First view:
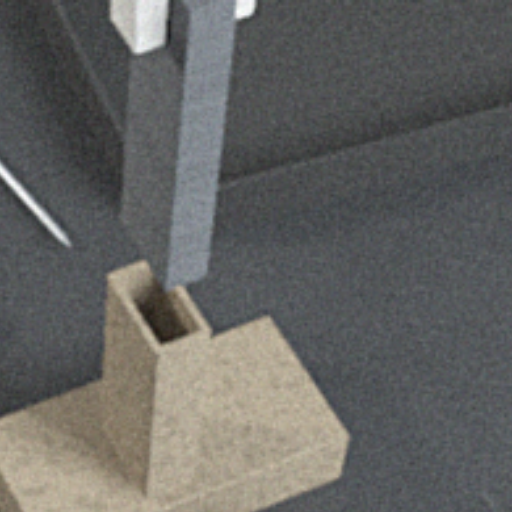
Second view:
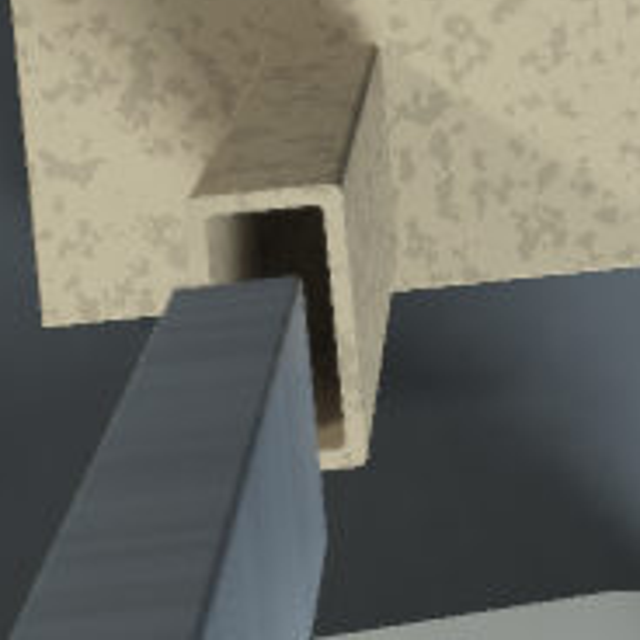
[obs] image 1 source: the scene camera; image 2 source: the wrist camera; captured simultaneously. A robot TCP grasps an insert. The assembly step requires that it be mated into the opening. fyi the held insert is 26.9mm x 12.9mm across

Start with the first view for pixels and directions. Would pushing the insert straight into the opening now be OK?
Yes. It's lined up and straight, so push it straight in.
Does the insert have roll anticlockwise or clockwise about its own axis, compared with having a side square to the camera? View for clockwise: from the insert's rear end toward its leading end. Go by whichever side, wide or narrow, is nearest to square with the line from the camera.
Anticlockwise
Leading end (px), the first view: x=163, y=248
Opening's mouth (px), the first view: x=159, y=303
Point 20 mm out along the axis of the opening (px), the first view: x=162, y=257
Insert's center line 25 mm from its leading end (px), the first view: x=168, y=185
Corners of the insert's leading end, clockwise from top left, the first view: x=120, y=222, x=162, y=206, x=207, y=275, x=164, y=291
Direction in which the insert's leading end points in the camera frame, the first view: [0.00, 0.51, 0.86]
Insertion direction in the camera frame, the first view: [0.00, 0.50, 0.87]
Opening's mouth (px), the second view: x=275, y=332
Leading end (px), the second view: x=249, y=418
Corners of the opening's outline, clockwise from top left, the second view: x=203, y=216, x=323, y=203, x=346, y=448, x=227, y=461
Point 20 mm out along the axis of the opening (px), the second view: x=253, y=405
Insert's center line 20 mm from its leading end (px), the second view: x=221, y=509
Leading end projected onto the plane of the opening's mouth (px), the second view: x=275, y=331
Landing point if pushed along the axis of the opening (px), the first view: x=158, y=303
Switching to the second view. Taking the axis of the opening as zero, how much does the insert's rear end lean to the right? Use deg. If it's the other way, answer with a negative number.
0
